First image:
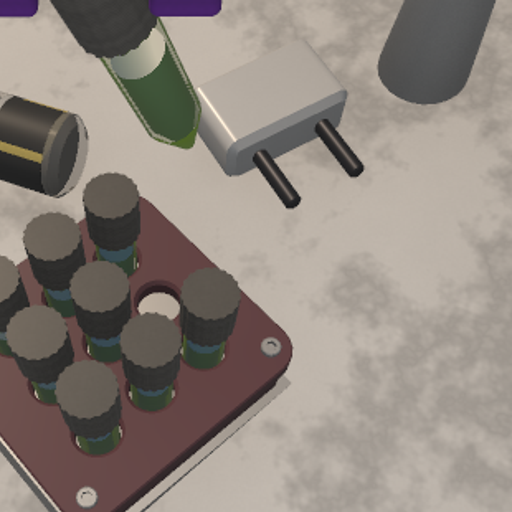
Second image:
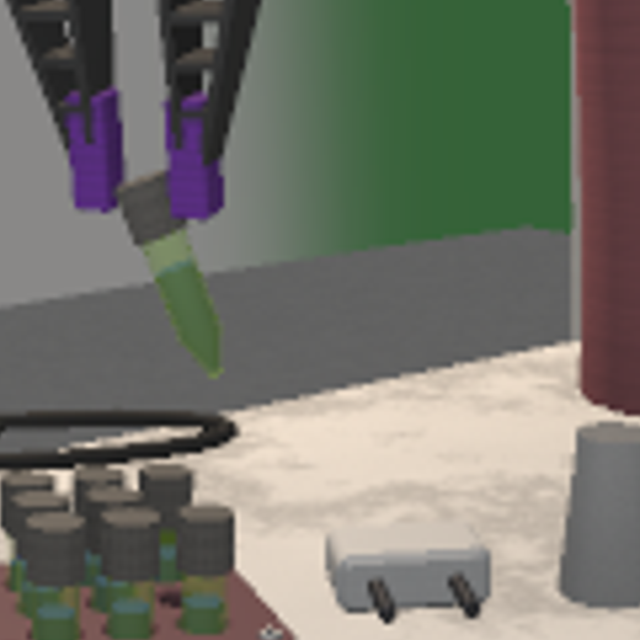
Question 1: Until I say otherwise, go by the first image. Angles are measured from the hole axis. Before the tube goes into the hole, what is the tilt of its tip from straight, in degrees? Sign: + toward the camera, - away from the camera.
-11°
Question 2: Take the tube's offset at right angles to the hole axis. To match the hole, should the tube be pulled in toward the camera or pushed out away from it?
Pulled in
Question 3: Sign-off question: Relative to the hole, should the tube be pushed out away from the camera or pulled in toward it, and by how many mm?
In toward the camera, 3 mm
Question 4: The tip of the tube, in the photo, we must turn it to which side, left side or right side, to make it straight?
left
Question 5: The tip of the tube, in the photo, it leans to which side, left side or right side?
right
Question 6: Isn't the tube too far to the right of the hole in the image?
Yes
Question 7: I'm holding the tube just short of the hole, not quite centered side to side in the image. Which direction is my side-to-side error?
Rightward.
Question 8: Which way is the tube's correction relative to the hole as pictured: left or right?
Left
